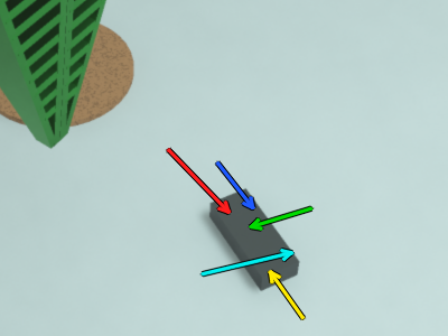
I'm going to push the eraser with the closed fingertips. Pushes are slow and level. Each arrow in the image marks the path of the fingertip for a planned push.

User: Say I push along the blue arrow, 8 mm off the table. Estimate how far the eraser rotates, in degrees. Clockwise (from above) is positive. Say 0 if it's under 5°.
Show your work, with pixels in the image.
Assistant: The push goes from [217, 163] to [252, 207].
In the image, it goes mostly down.
The center of mass is at [253, 238].
The push's line passes right of the center of mass.
Pushing down, right of the center of mass, turns it clockwise.
Answer: 8
